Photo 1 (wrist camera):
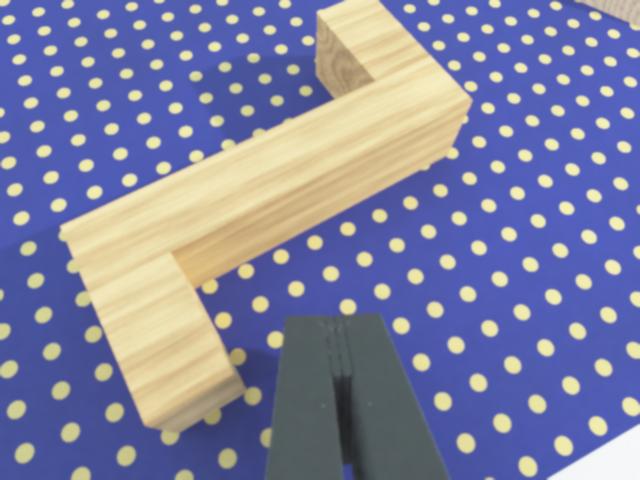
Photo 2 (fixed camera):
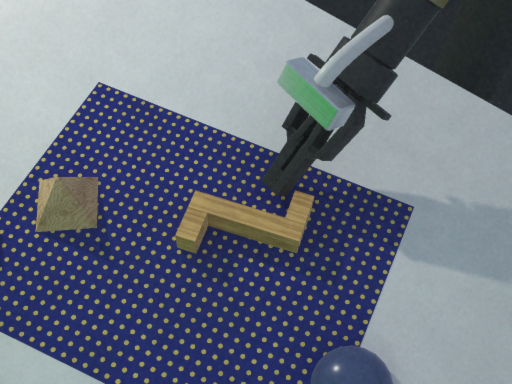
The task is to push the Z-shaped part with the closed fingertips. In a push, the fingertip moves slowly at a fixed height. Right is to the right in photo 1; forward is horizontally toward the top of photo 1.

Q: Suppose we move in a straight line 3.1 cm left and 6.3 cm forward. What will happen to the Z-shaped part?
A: It slides, and turns clockwise by about 30° (seen from above).

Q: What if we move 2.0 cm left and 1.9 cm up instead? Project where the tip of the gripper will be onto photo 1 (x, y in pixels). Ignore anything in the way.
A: (238, 335)

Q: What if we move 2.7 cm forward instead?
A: (332, 253)

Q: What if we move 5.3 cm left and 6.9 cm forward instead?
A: (153, 121)

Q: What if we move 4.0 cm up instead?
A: (345, 304)

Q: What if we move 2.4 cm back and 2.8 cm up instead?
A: (344, 471)

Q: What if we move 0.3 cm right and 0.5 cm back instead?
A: (345, 379)
